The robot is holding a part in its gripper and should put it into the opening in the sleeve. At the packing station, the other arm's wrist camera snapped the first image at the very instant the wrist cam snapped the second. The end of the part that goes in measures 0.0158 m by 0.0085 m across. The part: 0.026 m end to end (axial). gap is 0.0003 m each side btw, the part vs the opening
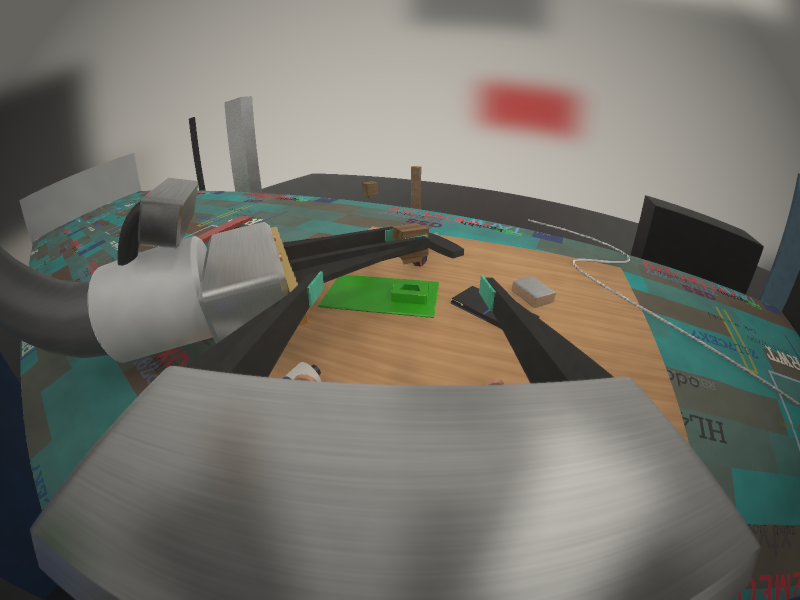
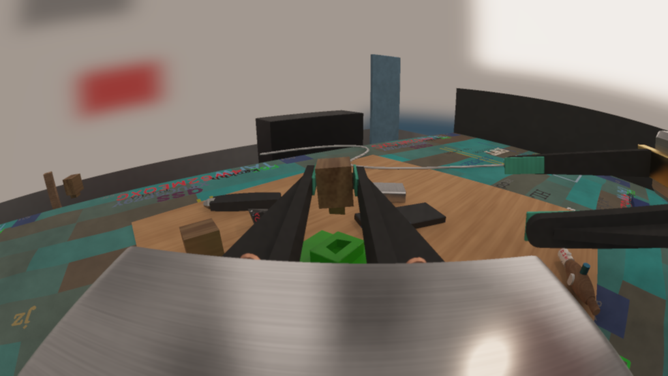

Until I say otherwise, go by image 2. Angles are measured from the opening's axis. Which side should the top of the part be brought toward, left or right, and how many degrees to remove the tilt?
Right, 4°

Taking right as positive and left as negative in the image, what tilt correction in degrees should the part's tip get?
-4°

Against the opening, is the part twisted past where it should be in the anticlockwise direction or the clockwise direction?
anticlockwise

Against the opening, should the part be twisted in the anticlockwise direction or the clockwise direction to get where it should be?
clockwise

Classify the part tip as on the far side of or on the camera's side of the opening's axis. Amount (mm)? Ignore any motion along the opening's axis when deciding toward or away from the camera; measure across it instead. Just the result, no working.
0 mm

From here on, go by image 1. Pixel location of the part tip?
[410, 261]

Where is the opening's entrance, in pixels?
[410, 287]

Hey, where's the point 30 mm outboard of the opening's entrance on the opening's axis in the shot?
[410, 252]

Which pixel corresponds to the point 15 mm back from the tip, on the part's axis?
[410, 242]

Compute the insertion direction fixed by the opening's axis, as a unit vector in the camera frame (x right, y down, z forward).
[0.01, 0.85, 0.53]

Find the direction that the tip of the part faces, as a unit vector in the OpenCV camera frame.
[0.01, 0.89, 0.46]

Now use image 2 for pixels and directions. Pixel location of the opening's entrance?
[337, 245]

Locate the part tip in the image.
[337, 209]

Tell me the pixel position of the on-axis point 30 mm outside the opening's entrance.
[337, 197]

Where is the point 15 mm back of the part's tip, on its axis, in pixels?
[335, 183]

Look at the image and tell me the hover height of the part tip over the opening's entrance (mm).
23

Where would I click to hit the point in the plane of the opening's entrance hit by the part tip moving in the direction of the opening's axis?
[337, 245]

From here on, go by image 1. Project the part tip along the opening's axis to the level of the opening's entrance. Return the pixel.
[410, 287]
